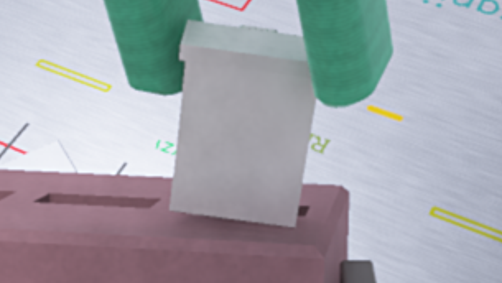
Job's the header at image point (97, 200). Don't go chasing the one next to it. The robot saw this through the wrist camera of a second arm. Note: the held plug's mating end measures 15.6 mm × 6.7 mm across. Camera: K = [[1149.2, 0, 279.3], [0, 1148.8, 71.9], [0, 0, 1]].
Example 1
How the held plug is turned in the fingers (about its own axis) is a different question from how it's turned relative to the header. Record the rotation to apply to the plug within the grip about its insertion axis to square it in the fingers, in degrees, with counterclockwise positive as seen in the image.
-20°
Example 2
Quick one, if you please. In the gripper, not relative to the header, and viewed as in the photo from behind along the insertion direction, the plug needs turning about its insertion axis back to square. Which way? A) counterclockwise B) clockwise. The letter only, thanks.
B
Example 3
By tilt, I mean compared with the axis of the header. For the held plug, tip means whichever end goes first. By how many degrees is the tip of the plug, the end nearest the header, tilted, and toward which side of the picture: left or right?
4° to the left
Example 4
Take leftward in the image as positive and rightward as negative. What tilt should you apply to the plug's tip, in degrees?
-4°
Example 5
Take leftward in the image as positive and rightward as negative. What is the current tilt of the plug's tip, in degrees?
4°
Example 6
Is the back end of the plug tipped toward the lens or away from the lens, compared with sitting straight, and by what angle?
Toward the lens, 22°
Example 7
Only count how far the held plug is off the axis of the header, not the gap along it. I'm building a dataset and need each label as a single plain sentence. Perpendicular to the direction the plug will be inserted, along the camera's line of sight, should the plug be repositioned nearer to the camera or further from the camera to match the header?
It should be repositioned further from the camera.
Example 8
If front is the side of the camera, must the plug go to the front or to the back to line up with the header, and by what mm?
To the back, 14 mm.
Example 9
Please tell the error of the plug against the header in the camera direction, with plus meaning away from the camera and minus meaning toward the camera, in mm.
-14 mm
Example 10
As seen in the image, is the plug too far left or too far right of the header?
Too far right
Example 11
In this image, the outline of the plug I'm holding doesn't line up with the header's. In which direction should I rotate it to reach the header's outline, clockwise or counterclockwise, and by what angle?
Clockwise, 7°.
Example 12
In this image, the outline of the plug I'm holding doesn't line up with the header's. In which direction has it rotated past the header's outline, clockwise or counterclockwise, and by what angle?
Counterclockwise, 7°.
